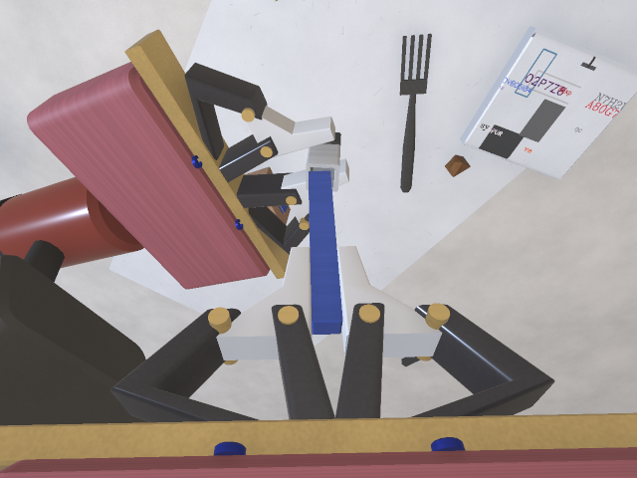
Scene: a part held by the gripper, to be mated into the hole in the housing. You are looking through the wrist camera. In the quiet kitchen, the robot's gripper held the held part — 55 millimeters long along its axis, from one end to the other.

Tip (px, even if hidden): (319, 178)
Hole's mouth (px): (322, 178)
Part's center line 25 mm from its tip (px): (322, 234)
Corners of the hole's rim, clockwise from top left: (310, 167), (334, 168), (333, 188), (310, 186)
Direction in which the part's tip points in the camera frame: [-0.02, -0.77, 0.64]
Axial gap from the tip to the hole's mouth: 0.0054 m
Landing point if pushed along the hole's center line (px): (320, 169)
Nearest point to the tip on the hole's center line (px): (321, 187)
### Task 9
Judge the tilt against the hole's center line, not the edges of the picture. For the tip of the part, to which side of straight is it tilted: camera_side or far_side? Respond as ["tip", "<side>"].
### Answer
["tip", "camera_side"]
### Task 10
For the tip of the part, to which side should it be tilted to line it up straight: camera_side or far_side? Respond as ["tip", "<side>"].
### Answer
["tip", "far_side"]
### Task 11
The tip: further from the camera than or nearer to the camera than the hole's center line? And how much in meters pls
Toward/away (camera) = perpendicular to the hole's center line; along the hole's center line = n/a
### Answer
0.0035 m nearer
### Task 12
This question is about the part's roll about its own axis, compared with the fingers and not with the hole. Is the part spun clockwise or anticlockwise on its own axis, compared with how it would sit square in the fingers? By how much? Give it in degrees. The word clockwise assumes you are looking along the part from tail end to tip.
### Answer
0°
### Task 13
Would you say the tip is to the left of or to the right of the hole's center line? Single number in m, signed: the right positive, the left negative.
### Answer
-0.0011
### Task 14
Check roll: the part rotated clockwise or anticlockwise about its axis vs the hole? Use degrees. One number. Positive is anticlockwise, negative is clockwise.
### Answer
0
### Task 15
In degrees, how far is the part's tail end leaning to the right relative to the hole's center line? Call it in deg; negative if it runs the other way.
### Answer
+6
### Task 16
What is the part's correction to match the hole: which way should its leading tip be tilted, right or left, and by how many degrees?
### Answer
Right, 6 degrees
